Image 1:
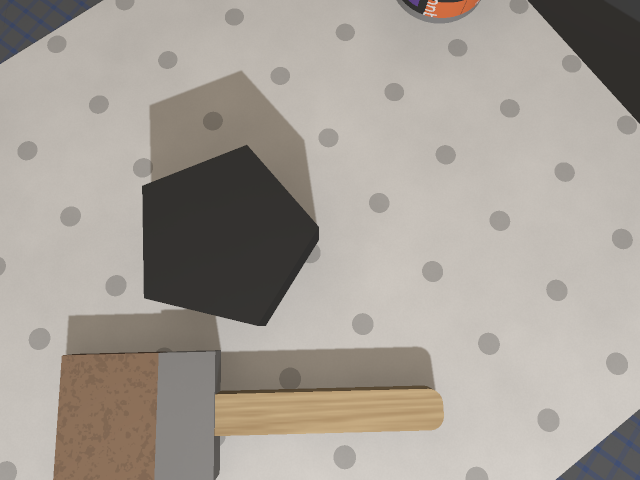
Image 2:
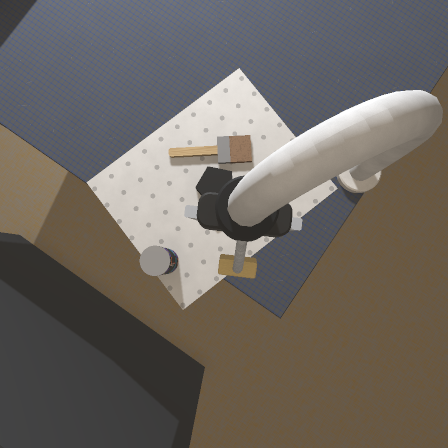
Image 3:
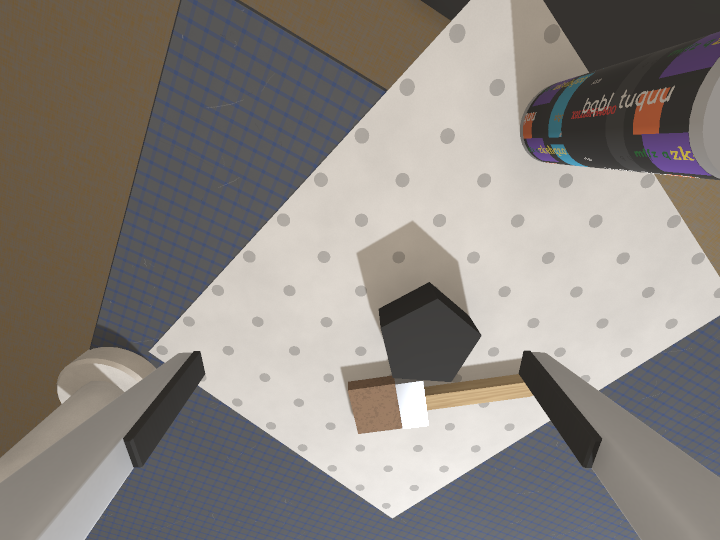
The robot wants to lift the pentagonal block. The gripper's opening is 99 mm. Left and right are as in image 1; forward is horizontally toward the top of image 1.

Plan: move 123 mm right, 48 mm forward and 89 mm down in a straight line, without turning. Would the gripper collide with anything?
Yes
